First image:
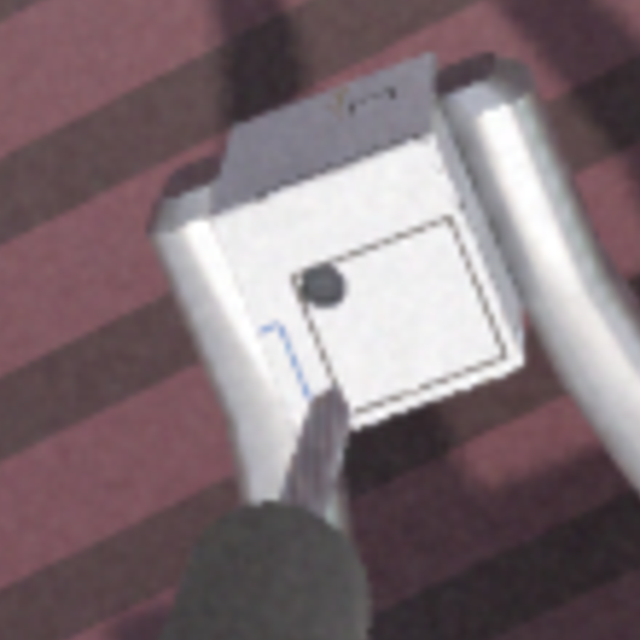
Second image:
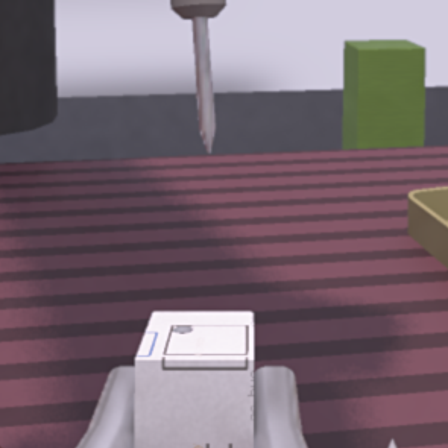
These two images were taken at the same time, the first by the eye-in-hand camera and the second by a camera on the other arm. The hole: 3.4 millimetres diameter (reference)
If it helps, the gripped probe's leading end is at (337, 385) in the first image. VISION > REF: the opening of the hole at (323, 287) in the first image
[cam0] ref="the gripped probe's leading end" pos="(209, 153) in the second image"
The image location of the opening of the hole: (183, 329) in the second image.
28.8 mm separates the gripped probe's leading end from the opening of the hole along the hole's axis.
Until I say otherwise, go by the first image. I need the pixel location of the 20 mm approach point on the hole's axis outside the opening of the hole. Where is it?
(309, 404)

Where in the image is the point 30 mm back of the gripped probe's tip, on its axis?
(266, 633)

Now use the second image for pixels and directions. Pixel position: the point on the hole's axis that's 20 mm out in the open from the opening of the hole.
(183, 208)

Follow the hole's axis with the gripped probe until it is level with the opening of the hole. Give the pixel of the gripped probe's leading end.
(208, 319)

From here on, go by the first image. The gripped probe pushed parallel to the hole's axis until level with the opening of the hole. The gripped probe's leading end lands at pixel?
(354, 220)

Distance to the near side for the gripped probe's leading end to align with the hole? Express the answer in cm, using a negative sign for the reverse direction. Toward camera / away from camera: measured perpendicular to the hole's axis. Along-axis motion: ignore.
-0.53

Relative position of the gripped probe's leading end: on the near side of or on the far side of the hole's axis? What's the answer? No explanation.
near side

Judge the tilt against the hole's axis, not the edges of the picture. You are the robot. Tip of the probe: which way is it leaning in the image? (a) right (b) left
a

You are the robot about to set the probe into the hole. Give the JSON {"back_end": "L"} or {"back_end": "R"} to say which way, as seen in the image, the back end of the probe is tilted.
{"back_end": "L"}

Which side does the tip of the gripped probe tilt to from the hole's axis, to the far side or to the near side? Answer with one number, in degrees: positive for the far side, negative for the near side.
-1

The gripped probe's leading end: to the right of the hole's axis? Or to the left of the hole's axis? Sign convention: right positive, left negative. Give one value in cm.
0.17

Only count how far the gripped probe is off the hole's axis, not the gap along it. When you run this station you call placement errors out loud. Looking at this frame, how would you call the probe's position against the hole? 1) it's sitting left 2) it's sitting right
2

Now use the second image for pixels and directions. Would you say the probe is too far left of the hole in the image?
No

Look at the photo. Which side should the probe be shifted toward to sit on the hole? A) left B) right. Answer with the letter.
A
